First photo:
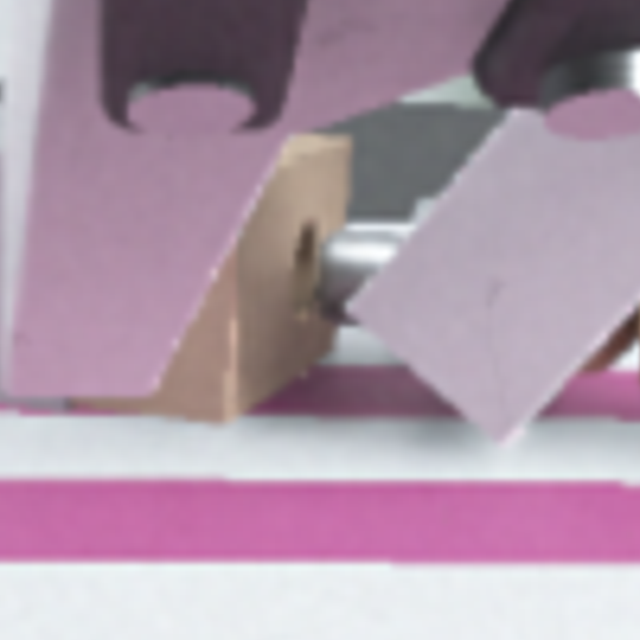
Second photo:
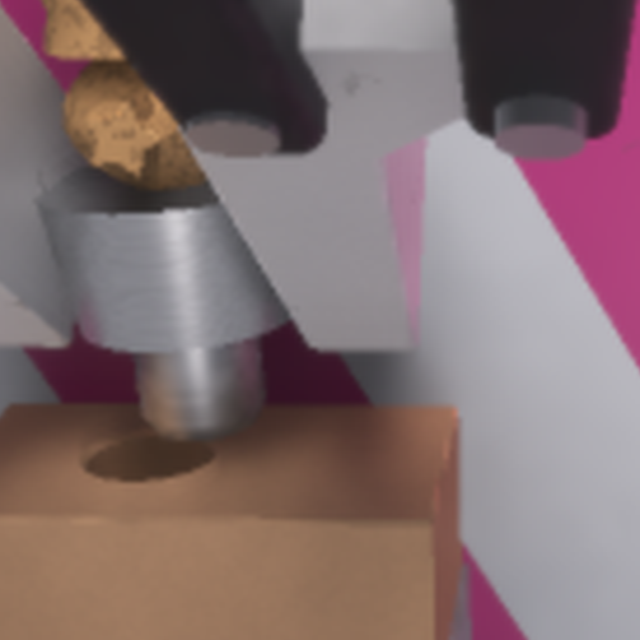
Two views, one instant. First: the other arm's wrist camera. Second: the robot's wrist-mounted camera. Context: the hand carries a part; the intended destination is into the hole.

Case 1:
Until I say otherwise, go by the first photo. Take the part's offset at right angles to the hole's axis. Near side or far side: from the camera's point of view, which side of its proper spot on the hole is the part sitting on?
Near side

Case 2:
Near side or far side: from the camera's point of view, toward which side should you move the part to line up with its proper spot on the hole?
Far side

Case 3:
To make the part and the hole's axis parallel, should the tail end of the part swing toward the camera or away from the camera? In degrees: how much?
Toward, 3.1 deg

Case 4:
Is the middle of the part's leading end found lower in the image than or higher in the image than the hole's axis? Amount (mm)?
Lower, 0.4 mm
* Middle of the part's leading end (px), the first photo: (323, 275)
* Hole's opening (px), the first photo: (306, 269)
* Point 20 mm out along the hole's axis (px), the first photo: (503, 290)
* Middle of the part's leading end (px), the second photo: (206, 421)
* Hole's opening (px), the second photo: (150, 454)
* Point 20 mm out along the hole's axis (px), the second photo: (130, 218)
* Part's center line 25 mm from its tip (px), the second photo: (166, 119)
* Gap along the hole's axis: 3.1 mm
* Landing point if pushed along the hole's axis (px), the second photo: (209, 456)
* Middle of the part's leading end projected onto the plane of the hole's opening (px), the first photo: (293, 272)
